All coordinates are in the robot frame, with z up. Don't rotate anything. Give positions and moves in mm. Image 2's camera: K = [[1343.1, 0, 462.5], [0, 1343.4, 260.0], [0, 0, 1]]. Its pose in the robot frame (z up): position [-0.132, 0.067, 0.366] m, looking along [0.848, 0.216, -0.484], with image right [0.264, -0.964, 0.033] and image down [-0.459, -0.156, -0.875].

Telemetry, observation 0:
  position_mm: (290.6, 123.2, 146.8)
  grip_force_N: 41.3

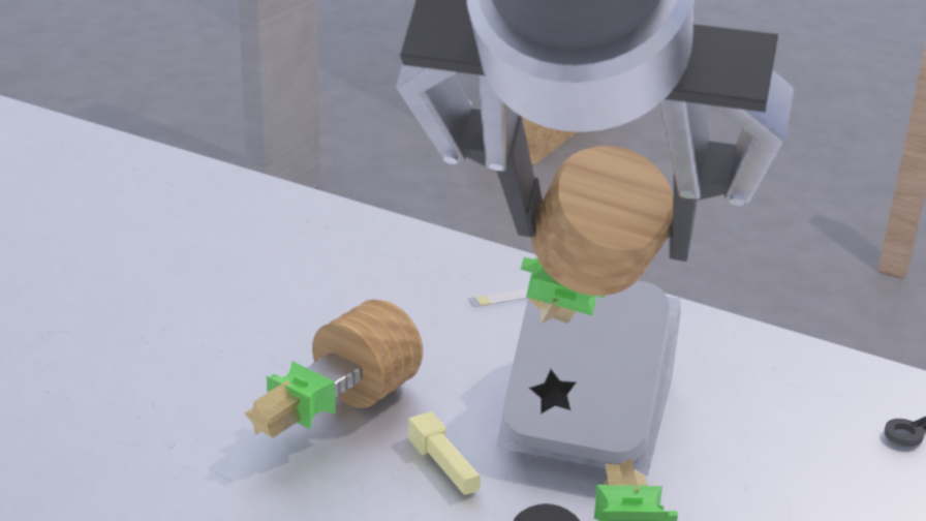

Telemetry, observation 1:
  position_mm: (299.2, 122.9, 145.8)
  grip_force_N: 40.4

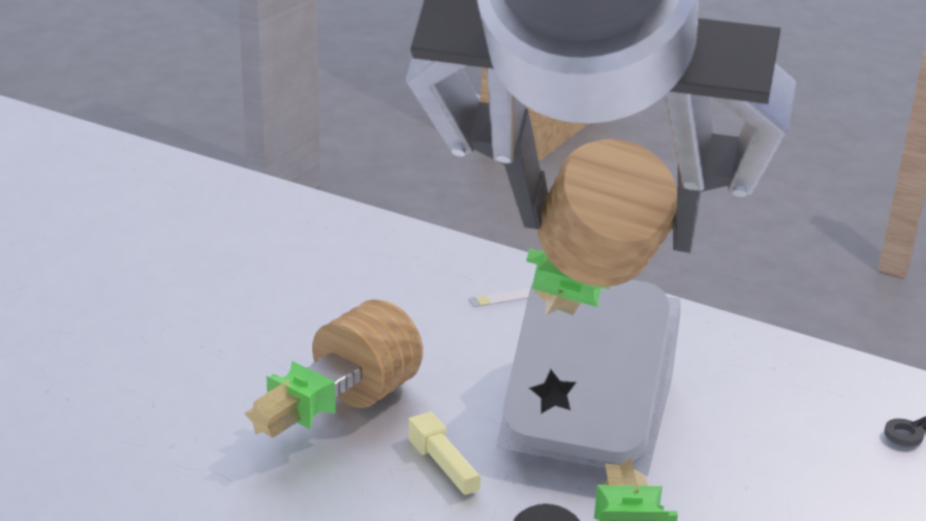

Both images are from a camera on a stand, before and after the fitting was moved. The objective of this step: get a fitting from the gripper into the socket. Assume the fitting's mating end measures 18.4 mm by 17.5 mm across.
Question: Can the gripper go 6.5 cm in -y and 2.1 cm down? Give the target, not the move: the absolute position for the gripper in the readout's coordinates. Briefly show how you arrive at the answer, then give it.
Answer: Now at (299.2, 122.9, 145.8)
Move by (0.0, -65.0, -21.0)
x: 299.2 + 0.0 = 299.2
y: 122.9 - 65.0 = 57.9
z: 145.8 - 21.0 = 124.8
Answer: (299.2, 57.9, 124.8)
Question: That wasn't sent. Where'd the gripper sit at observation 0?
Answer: (290.6, 123.2, 146.8)
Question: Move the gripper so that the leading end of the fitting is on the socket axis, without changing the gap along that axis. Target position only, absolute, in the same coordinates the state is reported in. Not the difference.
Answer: (285.4, 126.3, 134.7)
